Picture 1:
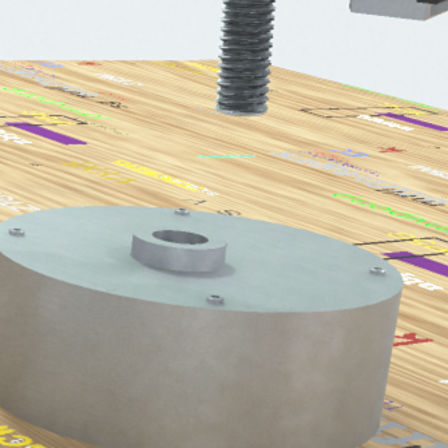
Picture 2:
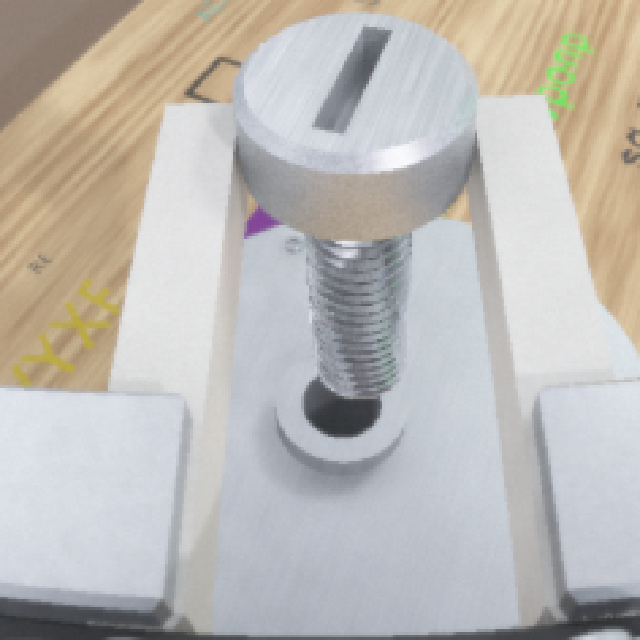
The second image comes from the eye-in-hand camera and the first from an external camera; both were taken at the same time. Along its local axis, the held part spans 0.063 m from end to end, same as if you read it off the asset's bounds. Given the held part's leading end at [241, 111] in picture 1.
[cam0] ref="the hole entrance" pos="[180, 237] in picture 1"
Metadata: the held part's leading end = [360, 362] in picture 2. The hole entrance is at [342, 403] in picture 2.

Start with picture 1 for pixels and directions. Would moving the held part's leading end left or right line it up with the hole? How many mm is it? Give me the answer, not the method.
13 mm left
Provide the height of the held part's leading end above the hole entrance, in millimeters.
40
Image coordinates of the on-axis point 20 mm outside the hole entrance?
[187, 171]
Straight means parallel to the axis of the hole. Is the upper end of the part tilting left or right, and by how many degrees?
Left, 3 degrees
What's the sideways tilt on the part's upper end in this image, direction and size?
Left, 3°
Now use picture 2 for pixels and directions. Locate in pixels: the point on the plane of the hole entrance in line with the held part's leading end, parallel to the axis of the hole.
[348, 460]
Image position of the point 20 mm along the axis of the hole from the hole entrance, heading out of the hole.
[346, 355]
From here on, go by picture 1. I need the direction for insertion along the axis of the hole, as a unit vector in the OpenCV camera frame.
[-0.10, 0.93, 0.35]
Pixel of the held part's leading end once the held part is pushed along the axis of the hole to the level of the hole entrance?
[223, 245]
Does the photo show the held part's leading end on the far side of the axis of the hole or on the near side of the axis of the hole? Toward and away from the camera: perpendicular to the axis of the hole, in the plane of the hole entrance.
near side
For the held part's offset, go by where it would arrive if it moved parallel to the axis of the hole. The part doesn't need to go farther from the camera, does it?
Yes, it does.
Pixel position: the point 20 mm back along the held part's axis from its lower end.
[246, 41]
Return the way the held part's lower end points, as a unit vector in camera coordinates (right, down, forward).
[-0.04, 0.91, 0.40]
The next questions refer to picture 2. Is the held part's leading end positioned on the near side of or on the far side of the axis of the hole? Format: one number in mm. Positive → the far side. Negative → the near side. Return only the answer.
-14
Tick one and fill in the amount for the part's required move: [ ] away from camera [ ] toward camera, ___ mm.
Away from camera, 14 mm
